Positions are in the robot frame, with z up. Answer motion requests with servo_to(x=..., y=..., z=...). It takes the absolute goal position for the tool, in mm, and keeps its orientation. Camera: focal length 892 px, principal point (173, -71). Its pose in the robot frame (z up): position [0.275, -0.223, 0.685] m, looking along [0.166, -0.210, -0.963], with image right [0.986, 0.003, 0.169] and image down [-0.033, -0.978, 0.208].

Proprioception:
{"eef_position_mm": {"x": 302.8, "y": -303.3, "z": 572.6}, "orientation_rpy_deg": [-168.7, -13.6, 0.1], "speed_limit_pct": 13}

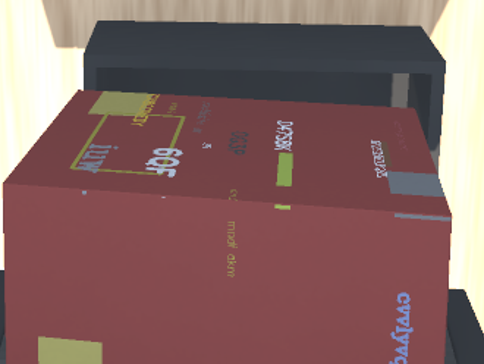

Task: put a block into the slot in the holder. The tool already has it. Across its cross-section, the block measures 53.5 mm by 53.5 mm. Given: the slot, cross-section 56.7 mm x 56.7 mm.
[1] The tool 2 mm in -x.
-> servo_to(x=300.8, y=-303.3, z=572.6)
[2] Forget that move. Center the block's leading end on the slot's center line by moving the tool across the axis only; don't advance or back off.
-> servo_to(x=306.5, y=-303.9, z=573.4)
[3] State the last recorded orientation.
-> [-168.7, -13.6, 0.1]
